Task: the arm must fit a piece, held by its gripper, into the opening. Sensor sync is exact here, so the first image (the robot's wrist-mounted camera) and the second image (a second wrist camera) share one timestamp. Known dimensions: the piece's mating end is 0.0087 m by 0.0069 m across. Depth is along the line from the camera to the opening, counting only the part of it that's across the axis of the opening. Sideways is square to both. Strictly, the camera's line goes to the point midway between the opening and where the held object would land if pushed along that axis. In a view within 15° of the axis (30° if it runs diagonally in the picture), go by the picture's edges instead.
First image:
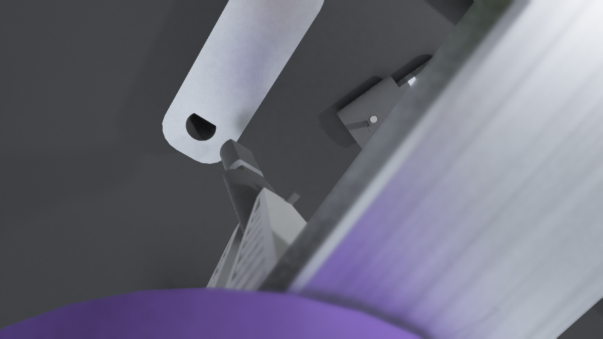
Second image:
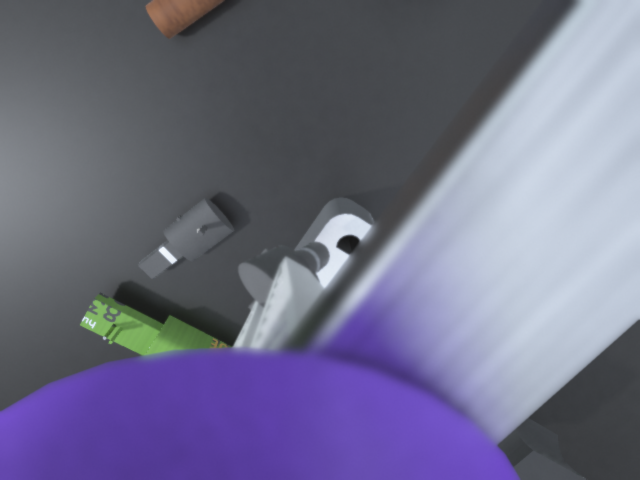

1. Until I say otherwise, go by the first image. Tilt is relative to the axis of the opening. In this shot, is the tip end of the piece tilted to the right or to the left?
It's tilted to the left.

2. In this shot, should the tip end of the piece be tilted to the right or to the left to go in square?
It should be tilted to the right.

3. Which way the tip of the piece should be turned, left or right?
It should be turned to the right.

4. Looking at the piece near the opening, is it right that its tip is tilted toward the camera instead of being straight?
Yes

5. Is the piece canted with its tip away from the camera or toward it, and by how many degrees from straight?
Tip toward the camera, 2°

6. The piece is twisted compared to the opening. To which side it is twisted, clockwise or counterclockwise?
Clockwise

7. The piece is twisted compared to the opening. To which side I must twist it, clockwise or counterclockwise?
Counterclockwise

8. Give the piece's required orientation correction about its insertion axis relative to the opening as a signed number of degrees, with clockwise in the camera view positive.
-8°

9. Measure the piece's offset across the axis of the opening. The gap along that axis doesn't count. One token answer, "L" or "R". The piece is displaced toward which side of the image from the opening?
R
